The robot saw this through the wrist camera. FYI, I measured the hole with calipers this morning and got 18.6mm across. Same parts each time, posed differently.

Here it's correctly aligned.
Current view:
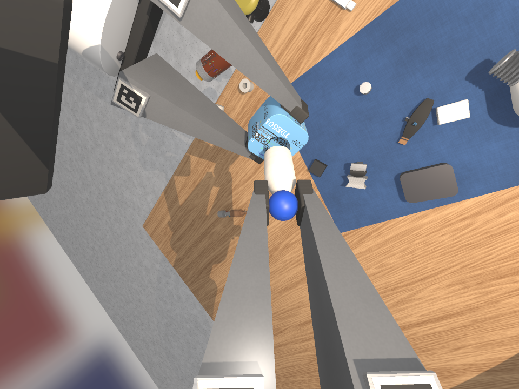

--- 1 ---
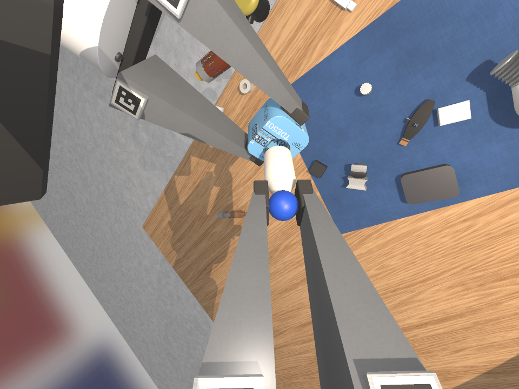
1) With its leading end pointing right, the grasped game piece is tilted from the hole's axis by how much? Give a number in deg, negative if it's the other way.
0
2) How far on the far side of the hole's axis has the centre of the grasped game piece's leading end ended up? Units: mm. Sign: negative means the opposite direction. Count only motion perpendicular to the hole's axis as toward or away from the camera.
0
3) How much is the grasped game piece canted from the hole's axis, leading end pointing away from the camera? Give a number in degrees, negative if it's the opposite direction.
0
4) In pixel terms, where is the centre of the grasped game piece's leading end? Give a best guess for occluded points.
(277, 156)
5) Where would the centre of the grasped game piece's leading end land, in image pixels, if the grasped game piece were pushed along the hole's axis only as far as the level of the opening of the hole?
(276, 150)
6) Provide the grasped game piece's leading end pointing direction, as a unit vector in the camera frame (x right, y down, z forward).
[-0.02, -0.75, 0.66]

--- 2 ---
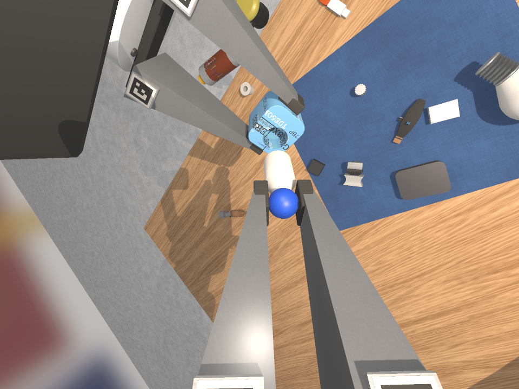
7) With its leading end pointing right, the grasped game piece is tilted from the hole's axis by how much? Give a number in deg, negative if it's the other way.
-1
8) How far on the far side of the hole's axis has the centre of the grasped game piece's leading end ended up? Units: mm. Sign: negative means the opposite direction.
+3
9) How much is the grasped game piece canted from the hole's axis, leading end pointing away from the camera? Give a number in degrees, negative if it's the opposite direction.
+7
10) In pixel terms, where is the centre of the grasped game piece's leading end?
(277, 162)
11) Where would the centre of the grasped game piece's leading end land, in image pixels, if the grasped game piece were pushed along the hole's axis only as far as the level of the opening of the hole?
(274, 141)
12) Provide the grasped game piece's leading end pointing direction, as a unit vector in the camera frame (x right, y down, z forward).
[-0.01, -0.64, 0.77]

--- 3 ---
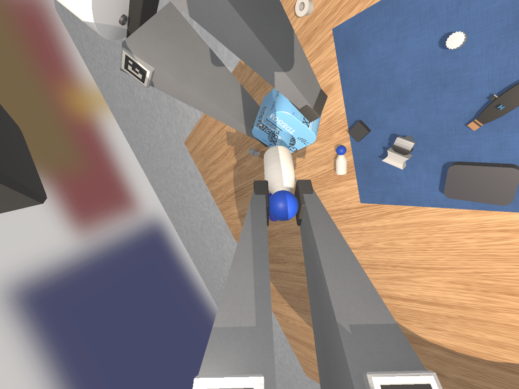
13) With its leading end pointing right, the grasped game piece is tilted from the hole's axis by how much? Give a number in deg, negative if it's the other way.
-14
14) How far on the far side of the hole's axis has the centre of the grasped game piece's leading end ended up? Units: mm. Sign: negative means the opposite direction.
+7
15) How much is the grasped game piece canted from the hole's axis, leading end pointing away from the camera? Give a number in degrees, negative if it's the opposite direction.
+22
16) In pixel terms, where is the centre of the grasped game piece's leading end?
(277, 156)
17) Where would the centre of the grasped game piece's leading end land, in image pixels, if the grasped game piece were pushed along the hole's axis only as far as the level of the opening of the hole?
(280, 145)
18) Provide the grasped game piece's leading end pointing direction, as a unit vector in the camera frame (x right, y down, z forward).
[-0.02, -0.75, 0.66]

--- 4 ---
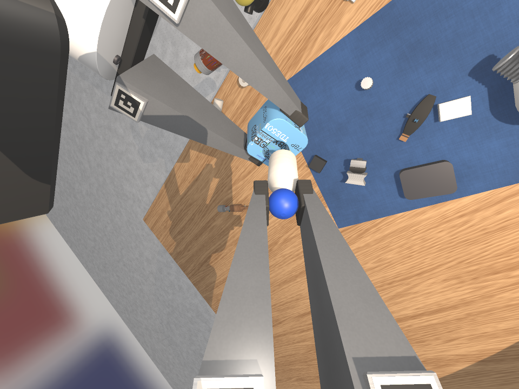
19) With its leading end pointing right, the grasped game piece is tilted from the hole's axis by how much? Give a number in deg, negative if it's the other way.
+4
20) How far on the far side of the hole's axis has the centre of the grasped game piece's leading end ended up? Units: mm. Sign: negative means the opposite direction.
+3
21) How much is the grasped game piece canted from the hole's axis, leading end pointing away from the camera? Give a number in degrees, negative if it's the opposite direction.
+10
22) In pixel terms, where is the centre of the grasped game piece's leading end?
(282, 161)
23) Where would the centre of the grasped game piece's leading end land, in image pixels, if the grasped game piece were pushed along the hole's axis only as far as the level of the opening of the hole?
(281, 153)
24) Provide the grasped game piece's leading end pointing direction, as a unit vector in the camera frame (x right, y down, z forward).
[0.07, -0.67, 0.74]
